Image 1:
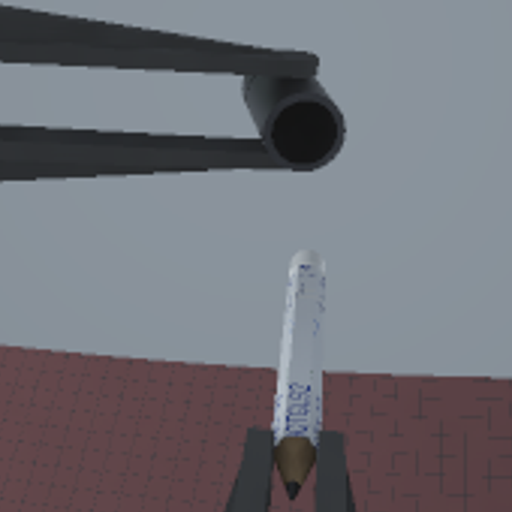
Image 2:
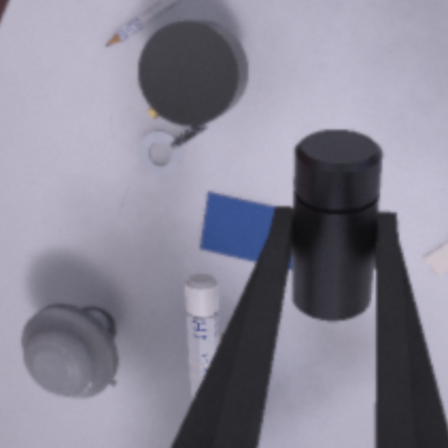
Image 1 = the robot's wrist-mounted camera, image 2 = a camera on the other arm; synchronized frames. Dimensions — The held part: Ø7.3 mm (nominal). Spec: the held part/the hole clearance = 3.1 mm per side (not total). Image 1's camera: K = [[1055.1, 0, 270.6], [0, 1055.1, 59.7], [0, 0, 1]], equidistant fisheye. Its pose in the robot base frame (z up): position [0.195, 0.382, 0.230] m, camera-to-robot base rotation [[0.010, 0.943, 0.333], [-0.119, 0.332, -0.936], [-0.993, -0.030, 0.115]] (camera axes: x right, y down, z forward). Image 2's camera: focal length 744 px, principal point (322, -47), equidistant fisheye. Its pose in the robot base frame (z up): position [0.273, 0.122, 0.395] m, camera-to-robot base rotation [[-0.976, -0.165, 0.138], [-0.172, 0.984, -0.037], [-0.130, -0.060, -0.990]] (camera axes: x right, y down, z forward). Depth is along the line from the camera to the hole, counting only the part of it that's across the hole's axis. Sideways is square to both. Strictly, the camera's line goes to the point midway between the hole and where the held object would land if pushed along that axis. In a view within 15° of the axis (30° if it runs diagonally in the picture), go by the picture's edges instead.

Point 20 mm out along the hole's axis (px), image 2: (328, 362)
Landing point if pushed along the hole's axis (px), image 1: (307, 263)

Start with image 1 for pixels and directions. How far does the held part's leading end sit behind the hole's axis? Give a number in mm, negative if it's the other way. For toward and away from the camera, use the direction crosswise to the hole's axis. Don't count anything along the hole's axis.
26.4
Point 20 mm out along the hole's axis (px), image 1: (324, 165)
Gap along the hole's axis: 0.7 mm
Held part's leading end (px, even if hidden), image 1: (307, 264)
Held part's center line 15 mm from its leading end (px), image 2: (203, 336)

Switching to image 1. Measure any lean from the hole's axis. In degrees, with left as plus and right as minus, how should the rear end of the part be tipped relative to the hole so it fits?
-9°

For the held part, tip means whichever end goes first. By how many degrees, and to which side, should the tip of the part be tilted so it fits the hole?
9° to the left
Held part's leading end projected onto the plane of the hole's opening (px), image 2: (200, 276)
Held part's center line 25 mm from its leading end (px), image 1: (304, 313)

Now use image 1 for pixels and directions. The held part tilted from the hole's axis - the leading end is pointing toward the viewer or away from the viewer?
Away

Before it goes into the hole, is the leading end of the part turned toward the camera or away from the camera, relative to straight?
away
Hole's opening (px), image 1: (304, 132)
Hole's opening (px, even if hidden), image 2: (331, 296)
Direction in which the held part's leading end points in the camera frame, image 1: [0.06, -0.18, 0.98]
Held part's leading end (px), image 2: (200, 278)

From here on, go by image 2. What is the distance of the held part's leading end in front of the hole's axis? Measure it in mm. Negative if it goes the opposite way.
-7.0

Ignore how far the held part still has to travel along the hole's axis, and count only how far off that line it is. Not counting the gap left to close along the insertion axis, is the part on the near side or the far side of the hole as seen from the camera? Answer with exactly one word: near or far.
far
